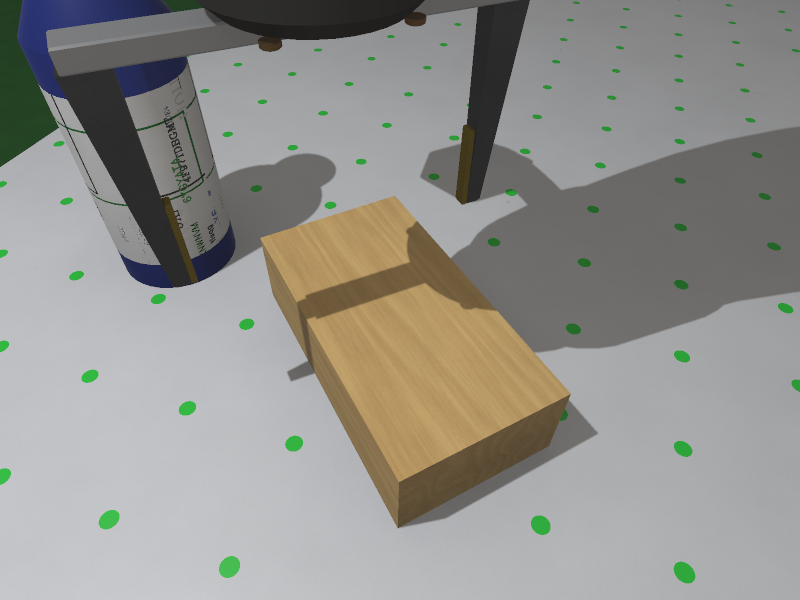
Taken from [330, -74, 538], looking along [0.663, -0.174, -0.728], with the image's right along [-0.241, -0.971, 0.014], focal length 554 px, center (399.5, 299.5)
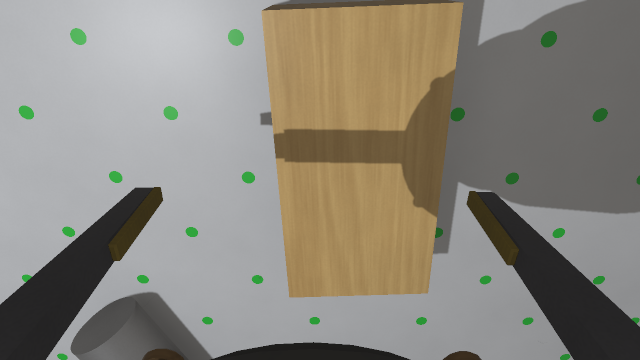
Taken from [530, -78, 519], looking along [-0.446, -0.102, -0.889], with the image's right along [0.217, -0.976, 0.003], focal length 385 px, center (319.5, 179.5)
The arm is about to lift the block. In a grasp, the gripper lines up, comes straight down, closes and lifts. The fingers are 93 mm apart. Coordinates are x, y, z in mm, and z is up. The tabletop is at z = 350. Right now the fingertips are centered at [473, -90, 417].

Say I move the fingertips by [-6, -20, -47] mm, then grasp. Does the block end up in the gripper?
Yes.

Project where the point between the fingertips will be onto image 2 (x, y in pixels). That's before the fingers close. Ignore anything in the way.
[358, 161]

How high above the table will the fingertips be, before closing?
20 mm

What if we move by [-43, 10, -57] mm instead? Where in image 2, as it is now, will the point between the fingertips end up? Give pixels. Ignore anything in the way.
[277, 208]

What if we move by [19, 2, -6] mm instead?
[322, 130]

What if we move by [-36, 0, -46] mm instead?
[299, 213]

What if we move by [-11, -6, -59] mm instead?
[324, 154]
